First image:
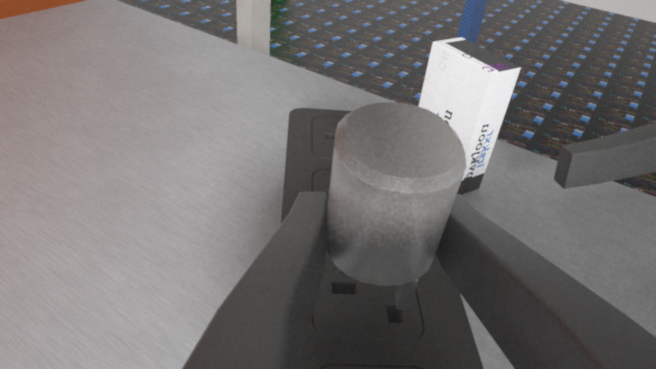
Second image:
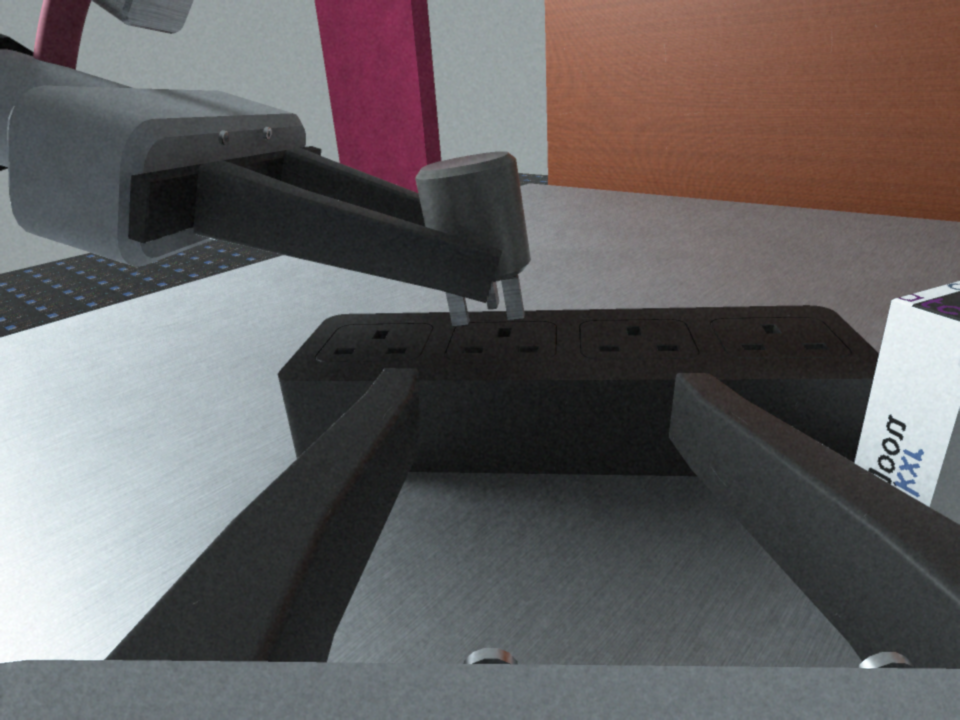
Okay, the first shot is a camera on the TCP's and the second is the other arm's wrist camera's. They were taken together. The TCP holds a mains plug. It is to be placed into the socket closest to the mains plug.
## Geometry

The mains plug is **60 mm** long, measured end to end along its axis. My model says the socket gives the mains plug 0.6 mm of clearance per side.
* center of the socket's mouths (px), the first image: [364, 288]
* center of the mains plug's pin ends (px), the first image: [370, 273]
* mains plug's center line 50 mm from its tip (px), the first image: [395, 165]
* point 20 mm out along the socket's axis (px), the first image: [372, 249]
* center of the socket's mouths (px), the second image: [502, 339]
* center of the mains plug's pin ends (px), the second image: [491, 312]
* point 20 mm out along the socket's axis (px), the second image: [500, 293]
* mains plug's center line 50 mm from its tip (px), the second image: [469, 187]
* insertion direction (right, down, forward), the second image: [0.07, 0.90, 0.43]
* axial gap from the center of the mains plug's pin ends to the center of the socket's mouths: 12.0 mm
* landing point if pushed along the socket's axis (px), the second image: [493, 340]
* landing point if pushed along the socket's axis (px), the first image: [366, 296]

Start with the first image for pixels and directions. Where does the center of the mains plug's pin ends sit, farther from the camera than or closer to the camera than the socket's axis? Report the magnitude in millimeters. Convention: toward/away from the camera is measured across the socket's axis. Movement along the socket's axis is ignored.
closer, 3.6 mm

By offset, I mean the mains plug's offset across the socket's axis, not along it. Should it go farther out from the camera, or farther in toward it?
Farther out from the camera, 3.6 mm.

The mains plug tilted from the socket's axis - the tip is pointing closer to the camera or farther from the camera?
farther

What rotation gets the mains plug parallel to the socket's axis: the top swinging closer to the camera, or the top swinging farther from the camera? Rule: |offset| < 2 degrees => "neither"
farther
